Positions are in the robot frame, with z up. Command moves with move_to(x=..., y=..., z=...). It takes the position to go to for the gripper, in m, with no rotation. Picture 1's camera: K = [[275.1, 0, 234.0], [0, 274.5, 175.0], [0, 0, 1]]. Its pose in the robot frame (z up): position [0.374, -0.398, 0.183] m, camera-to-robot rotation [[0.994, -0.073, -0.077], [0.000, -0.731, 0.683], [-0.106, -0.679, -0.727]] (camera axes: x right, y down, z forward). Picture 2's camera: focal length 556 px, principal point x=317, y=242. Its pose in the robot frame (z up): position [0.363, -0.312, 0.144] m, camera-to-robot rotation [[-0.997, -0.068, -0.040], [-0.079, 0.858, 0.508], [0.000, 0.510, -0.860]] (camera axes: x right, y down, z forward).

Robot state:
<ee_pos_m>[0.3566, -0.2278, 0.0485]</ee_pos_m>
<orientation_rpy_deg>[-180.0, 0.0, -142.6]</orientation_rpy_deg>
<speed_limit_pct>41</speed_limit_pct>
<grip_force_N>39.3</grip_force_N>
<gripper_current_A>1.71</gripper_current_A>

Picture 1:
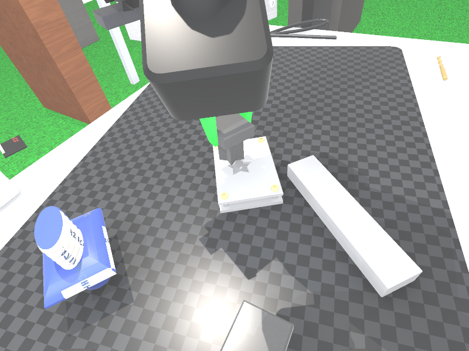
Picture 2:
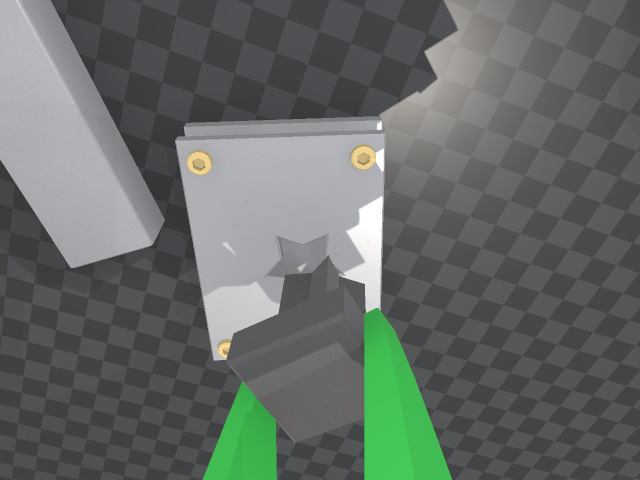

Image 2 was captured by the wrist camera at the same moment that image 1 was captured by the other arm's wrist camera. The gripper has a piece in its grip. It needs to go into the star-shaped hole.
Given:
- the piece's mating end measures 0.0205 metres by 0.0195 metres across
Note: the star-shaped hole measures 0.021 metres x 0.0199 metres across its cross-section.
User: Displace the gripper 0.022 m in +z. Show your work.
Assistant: Now at [0.3566, -0.2278, 0.0485]
Move by [0.0000, 0.0000, 0.0220]
x: 0.3566 + 0.0000 = 0.3566
y: -0.2278 + 0.0000 = -0.2278
z: 0.0485 + 0.0220 = 0.0705
So: move_to(x=0.3566, y=-0.2278, z=0.0705)
